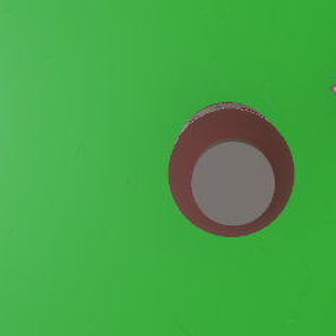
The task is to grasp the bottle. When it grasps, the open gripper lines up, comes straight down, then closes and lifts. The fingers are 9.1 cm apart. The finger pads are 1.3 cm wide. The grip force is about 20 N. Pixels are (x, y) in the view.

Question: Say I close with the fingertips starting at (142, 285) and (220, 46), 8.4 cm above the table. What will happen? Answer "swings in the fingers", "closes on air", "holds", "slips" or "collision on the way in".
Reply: slips
